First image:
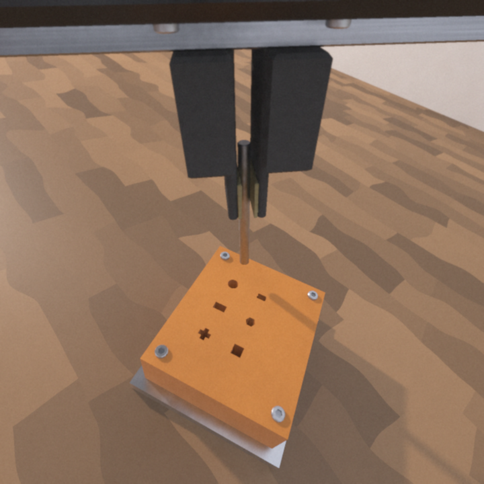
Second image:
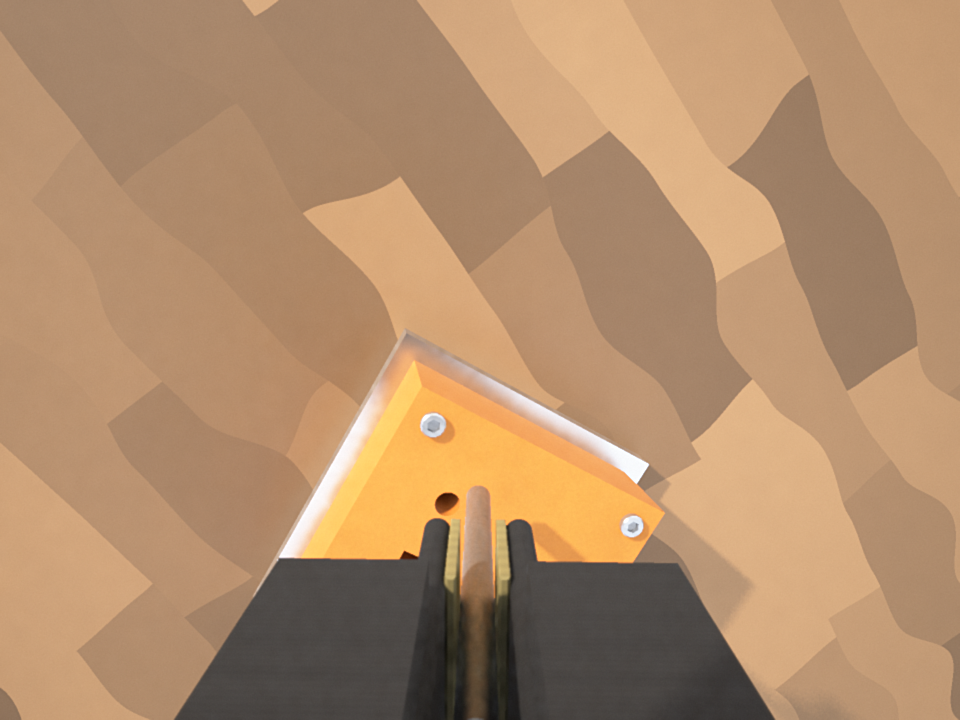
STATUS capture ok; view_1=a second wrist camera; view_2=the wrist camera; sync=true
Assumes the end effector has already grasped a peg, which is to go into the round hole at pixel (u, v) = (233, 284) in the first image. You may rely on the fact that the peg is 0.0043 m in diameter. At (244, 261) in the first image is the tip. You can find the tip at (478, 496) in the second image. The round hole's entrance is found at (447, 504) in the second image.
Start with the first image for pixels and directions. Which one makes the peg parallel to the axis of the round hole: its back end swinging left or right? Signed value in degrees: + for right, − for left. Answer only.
+10

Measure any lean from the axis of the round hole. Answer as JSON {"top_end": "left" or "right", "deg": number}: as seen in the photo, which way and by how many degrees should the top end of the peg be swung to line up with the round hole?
{"top_end": "right", "deg": 10}

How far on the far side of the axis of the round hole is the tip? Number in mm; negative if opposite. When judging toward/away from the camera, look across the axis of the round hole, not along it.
+7.0

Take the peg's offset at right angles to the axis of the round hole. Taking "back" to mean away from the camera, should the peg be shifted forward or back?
forward

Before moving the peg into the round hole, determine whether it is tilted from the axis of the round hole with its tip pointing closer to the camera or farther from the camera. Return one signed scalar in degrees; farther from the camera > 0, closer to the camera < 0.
0
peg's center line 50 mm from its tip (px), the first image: (244, 165)
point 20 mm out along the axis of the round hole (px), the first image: (239, 257)
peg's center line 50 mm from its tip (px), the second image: (476, 681)
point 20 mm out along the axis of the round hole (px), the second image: (461, 557)
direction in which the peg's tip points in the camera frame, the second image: [0.01, -0.17, 0.98]
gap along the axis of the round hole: 9.6 mm
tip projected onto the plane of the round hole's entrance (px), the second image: (470, 474)
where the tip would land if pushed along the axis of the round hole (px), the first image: (241, 274)

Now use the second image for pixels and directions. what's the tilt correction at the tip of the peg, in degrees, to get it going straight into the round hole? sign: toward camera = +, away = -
+6°

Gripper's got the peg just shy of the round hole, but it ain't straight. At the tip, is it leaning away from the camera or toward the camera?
Away
